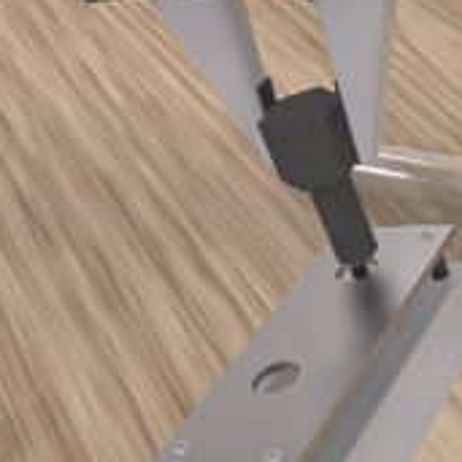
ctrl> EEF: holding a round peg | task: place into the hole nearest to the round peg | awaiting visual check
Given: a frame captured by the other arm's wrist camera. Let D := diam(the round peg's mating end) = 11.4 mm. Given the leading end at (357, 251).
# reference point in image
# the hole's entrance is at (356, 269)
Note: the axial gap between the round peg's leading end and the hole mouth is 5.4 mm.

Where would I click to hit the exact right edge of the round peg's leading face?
(377, 243)

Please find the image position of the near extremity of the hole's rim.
(360, 279)

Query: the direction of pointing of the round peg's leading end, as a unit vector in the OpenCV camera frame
[0.31, 0.82, 0.48]

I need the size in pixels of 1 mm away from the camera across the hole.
1.9

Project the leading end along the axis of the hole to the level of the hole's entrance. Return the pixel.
(363, 268)

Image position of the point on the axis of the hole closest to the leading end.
(350, 252)

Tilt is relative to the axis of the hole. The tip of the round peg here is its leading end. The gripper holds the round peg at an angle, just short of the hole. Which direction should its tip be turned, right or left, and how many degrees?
Left, 2 degrees

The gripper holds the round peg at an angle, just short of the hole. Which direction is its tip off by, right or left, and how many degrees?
Right, 2 degrees

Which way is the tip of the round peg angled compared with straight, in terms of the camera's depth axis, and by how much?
Away from the camera, 3°

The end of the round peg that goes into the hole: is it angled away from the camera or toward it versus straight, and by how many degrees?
Away from the camera, 3°

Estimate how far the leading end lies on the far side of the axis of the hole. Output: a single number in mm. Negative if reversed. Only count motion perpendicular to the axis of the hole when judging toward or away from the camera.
-1.0

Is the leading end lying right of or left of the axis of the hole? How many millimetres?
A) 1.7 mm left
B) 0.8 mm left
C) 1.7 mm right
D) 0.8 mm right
C
